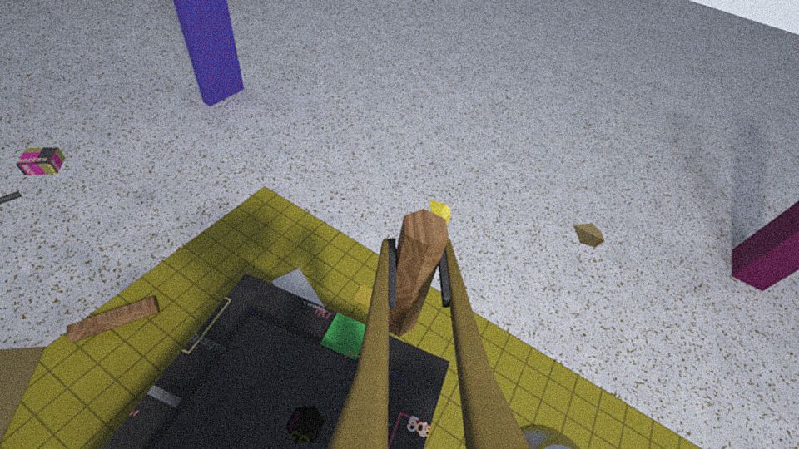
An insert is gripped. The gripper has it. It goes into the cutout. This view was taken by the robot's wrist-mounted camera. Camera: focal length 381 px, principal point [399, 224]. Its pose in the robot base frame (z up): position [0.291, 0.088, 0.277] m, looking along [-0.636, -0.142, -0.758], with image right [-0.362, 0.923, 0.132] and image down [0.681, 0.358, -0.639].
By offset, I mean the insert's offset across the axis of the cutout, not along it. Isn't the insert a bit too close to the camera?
No

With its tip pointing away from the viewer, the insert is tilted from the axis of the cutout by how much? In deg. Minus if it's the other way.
-2.7

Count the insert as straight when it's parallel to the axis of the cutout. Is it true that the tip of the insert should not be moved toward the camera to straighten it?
Yes

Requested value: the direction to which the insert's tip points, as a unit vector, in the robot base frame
[0.05, 0.00, -1.00]

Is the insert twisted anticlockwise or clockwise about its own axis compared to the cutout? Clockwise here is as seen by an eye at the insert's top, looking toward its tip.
Anticlockwise

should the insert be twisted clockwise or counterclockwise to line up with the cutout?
clockwise

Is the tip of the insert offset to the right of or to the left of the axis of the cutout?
Right

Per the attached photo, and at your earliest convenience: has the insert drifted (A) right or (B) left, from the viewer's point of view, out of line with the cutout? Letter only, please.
A

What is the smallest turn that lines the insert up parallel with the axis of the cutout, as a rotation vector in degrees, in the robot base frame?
[0, 3, 0]

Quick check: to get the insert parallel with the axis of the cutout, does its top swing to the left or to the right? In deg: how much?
Left, 1.0°
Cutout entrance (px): [305, 424]
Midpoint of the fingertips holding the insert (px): [416, 241]
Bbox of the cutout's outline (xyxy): [286, 405, 323, 443]
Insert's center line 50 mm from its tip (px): [424, 230]
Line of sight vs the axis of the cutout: 13.1°

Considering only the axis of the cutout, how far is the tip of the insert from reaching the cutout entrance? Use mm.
Can't tell exactly when looking along the axis: roughly 27 to 45 mm. A look from the side would settle it.
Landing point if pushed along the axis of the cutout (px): [387, 354]
